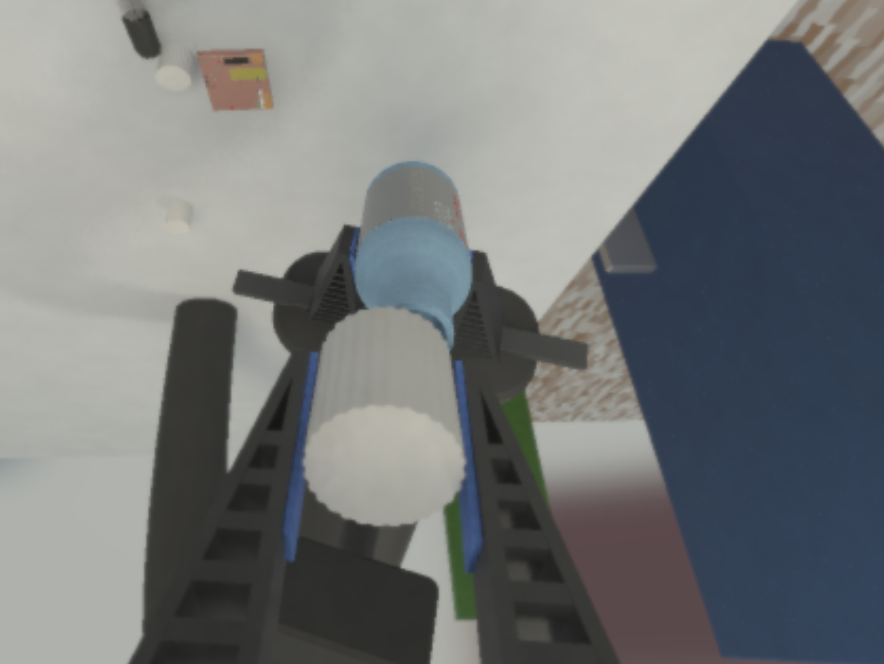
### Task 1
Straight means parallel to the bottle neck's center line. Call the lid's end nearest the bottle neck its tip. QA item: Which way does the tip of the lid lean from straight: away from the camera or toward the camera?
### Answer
The tip leans 2° away from the camera.
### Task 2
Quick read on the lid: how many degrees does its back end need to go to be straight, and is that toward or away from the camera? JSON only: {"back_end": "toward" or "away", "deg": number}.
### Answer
{"back_end": "away", "deg": 2}
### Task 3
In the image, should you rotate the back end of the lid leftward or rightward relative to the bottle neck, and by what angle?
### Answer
Leftward, 2°
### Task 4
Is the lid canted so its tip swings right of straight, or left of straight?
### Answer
Left
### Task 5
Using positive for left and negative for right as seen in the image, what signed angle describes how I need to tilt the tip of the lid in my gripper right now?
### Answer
-2°
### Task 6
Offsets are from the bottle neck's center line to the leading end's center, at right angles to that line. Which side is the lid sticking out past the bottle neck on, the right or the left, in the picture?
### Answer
left
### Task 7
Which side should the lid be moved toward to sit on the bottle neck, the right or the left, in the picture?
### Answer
right
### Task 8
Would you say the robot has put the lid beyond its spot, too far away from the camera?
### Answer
No
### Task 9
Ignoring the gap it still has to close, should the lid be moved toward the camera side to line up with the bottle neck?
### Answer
No
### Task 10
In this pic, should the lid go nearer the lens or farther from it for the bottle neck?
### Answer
Farther
